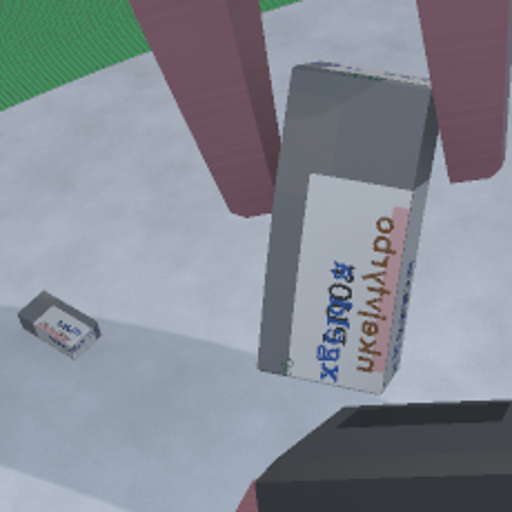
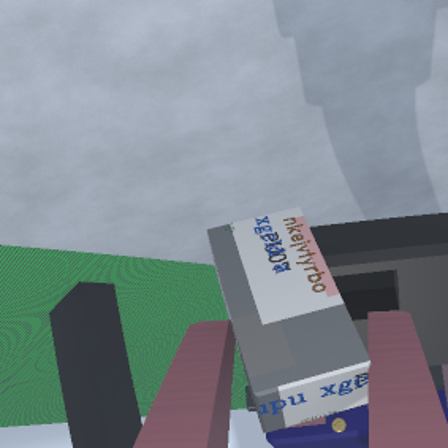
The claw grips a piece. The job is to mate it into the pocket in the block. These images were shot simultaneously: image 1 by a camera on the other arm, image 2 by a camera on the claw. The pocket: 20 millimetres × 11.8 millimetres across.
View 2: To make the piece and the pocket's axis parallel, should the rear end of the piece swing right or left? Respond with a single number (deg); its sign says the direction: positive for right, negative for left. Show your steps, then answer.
Tip at (256, 237)
30 mm back along its center line: (294, 343)
If it were straight, that would be at (244, 324)
The difference has a component of 48.8 px right
At about 6.07 px/mm, that's 48.8 / 6.07 = 8.0 mm
Its rear end leans asin(8.0 / 30) = 15° that way, so its tip points left
So: -15
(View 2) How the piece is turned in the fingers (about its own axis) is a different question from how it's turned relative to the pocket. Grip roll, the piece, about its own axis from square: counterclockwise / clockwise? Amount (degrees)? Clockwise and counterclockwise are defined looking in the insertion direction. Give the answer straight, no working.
Clockwise, 3°
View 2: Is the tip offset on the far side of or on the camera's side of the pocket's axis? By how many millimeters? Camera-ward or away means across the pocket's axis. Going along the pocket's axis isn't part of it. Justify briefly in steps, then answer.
View 2: tip at (256, 237), pocket at (352, 298)
View 1: tip at (329, 371), pocket at (425, 414)
Let g be the gap along the axis, d the offset away from view 2's camera, and s the offset to the right in view 2
s ≈ -19.9 mm
In view 2 it looks -13.9 mm out along the axis: 0.54 g + 0.83 d + 0.1 s = -13.9
In view 1 it looks 7.3 mm out along the axis: 0.98 g - 0.18 d - 0.06 s = 7.3
Solving: g = 3.2 mm, d = -16.4 mm
So: Camera's side, 16.4 mm
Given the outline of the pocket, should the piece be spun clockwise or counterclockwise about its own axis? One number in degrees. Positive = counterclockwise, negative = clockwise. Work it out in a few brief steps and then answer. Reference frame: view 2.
Across its tip, its midline runs from (213, 248) to (298, 226)
Matched to the pocket, that would run from (213, 248) to (298, 225)
So it's rolled about 1° clockwise
So: 1
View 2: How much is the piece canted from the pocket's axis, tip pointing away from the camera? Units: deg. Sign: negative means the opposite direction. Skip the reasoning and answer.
-10
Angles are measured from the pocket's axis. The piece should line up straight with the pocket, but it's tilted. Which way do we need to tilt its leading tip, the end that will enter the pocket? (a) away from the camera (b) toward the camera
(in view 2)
a
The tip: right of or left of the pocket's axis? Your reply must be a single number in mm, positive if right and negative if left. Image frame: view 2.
-19.9
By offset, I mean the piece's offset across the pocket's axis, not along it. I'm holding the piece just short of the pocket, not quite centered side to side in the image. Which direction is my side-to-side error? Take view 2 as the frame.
Leftward.
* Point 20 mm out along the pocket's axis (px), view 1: (416, 251)
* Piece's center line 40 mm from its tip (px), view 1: (368, 92)
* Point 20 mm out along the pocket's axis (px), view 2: (358, 354)
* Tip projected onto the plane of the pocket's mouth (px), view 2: (257, 229)
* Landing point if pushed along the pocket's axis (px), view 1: (330, 393)
